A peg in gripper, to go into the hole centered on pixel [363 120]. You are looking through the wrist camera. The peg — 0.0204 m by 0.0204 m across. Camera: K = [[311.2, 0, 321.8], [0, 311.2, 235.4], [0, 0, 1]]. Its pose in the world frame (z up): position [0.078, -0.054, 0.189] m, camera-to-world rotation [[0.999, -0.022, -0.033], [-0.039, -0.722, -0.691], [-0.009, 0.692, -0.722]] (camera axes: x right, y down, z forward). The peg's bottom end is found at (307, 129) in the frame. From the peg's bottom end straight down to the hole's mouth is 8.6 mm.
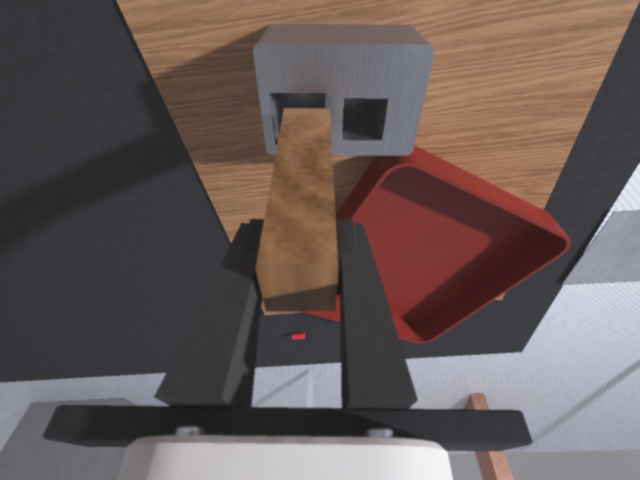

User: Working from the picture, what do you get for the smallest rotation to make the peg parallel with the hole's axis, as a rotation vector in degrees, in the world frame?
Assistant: [-3, -1, 0]

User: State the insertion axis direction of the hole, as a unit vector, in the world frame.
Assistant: [0.00, 0.00, -1.00]

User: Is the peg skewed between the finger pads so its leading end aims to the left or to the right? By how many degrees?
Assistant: 1° left

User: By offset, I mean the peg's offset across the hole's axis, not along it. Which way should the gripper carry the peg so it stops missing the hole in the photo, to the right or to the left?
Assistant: It should carry it to the right.

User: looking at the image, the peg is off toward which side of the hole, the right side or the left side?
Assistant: the left side

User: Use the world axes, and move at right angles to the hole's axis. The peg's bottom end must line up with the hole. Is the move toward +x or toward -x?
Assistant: +x

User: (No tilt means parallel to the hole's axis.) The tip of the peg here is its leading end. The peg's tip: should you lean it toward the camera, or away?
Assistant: away

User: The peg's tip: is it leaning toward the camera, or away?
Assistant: toward
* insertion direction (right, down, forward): [0.01, -0.69, 0.72]

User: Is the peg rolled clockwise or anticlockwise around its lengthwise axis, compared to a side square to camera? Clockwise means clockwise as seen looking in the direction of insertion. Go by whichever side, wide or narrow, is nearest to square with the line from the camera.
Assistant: anticlockwise
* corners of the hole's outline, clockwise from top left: (343, 98), (388, 99), (382, 140), (341, 140)
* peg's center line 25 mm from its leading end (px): (306, 159)
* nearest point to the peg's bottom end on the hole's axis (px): (365, 128)

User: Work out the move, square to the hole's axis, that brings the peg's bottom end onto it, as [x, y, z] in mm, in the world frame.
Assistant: [27.0, -0.4, 0.0]
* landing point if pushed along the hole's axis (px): (308, 121)
